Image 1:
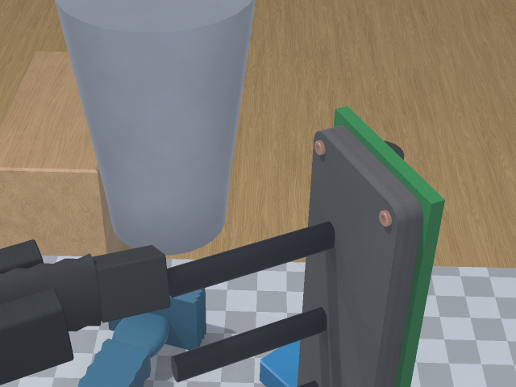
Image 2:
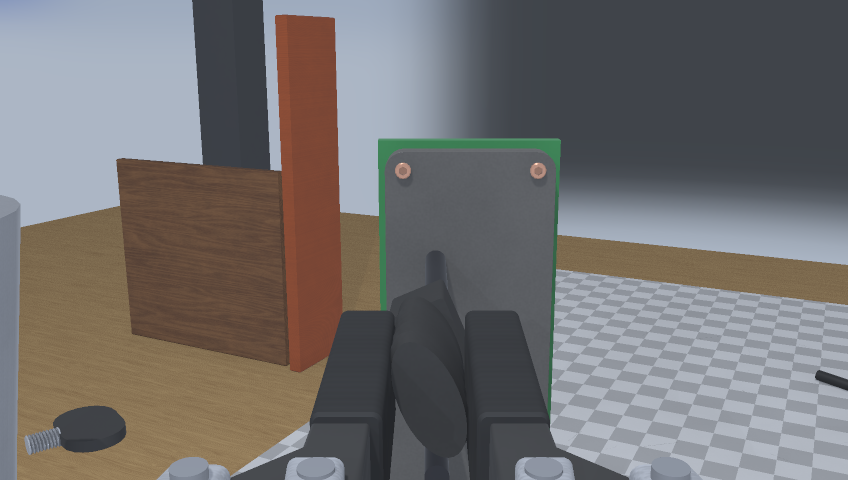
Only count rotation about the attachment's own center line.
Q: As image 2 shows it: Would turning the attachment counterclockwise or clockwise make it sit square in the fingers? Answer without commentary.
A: clockwise
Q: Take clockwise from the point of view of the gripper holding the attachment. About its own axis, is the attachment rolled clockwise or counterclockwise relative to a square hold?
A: counterclockwise
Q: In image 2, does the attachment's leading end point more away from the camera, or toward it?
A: away
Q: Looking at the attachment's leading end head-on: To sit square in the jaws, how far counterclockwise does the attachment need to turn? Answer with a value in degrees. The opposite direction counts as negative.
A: 23
